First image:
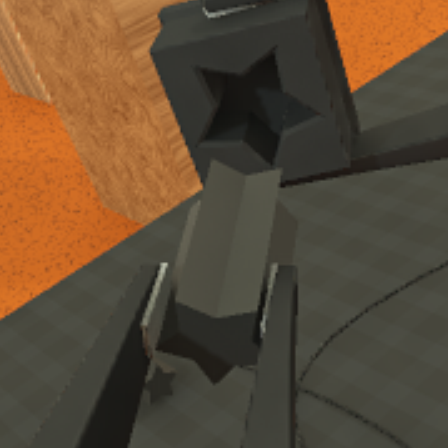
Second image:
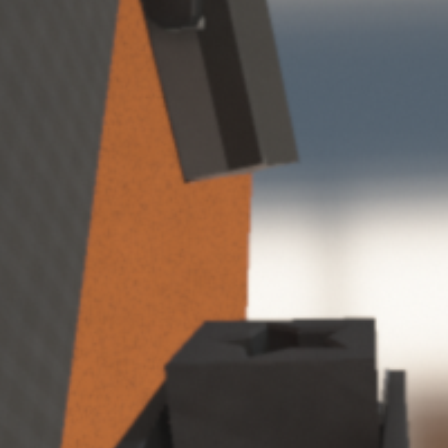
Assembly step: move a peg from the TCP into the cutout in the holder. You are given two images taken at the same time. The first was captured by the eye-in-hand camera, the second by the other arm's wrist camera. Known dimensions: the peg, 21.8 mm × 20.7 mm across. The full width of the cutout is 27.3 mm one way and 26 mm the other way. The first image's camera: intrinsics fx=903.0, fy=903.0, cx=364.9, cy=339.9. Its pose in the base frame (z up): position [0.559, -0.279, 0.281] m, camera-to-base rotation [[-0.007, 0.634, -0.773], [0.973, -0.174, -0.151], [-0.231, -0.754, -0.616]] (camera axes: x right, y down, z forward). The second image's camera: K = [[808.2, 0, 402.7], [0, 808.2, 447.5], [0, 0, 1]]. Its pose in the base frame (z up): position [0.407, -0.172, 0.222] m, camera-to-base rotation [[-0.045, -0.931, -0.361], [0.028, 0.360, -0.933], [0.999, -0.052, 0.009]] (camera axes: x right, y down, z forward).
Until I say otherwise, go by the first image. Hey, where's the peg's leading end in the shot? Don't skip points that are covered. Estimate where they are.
(245, 200)
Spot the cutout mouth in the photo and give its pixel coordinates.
(253, 112)
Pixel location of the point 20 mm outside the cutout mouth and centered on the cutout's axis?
(242, 152)
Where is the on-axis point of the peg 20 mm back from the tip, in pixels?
(231, 269)
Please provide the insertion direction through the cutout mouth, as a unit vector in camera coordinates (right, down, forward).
[0.01, -0.61, 0.79]
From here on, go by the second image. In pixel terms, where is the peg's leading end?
(236, 172)
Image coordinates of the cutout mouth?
(281, 337)
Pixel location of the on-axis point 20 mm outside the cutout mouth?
(274, 229)
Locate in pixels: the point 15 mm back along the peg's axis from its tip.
(216, 82)
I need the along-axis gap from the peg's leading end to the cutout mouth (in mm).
30.0
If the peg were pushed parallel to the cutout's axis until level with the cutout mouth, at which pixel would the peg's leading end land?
(250, 338)
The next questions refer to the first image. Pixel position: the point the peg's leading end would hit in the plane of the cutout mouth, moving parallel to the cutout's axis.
(261, 136)
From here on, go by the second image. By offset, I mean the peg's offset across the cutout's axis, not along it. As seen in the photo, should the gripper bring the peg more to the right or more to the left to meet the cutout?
It should bring it more to the right.
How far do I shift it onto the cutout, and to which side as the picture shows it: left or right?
5.8 mm to the right
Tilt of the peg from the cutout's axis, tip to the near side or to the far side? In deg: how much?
5 degrees to the near side
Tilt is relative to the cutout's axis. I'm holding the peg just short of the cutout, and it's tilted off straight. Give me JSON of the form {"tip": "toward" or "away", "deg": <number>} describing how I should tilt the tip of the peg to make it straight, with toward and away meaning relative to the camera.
{"tip": "away", "deg": 5}
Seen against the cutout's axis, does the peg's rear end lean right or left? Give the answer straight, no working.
Left
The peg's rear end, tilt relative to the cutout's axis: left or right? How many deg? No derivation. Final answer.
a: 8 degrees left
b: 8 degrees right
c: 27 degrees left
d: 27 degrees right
a
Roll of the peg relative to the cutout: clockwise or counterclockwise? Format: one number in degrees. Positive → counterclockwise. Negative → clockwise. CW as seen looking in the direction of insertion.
-22
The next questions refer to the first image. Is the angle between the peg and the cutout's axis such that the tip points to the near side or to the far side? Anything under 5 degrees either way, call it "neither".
Near side
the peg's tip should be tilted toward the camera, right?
no
